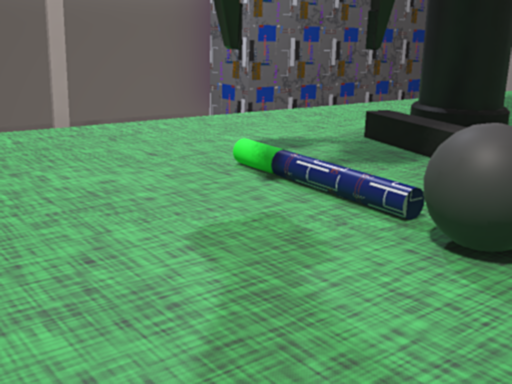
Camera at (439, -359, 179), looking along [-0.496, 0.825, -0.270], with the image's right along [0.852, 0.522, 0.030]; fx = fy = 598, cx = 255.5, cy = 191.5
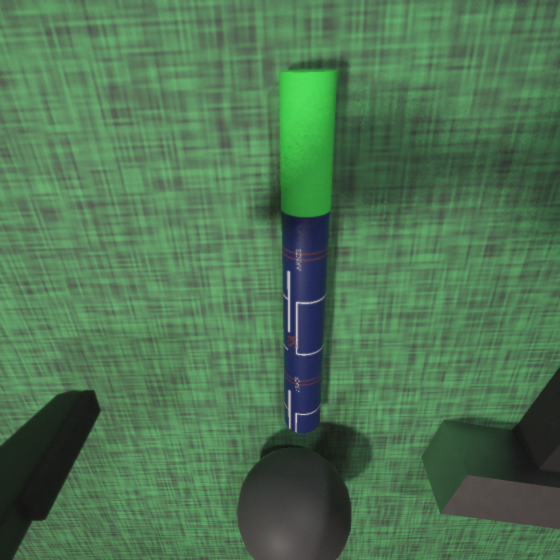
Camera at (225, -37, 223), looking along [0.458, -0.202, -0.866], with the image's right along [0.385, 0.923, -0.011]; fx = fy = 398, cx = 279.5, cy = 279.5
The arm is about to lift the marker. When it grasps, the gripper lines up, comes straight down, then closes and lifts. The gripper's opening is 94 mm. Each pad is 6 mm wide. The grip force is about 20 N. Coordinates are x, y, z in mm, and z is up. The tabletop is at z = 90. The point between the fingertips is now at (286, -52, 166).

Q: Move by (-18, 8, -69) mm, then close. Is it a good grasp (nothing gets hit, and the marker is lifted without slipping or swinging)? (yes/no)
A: yes

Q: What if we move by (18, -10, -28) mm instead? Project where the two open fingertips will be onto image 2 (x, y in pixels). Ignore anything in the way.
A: (146, 375) and (472, 379)

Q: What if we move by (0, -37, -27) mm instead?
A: (27, 361) and (361, 366)
